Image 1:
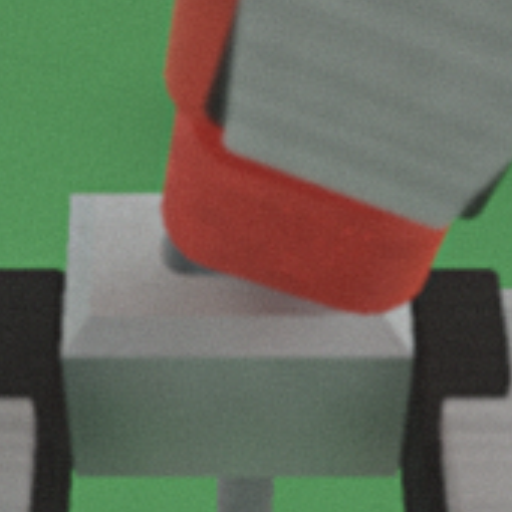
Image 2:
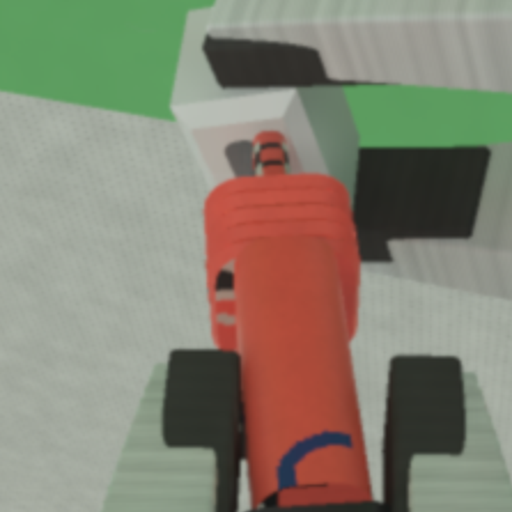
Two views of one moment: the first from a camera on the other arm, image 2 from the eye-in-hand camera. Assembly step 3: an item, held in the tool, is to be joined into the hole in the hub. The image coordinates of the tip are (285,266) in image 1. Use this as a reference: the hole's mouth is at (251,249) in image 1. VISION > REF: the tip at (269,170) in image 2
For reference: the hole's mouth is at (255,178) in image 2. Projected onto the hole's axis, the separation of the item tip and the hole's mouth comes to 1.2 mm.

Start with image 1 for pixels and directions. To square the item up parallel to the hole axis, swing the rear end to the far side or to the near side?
far side
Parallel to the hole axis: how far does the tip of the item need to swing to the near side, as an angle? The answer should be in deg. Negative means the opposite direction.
13
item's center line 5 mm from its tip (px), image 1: (296,229)
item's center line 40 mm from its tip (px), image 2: (302,455)
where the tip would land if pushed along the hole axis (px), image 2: (270,162)
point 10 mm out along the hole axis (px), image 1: (253,144)
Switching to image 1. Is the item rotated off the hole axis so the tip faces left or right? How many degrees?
left, 7°
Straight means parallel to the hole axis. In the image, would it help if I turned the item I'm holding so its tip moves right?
Yes
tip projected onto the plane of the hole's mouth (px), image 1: (285,277)
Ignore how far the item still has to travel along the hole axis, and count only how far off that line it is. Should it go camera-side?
No.
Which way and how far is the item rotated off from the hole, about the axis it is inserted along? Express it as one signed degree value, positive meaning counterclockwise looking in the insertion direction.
-16°
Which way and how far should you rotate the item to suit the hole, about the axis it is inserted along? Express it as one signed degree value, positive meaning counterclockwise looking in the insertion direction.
+16°
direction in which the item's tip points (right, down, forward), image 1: [-0.11, 0.38, 0.92]
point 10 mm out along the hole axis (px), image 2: (245,250)
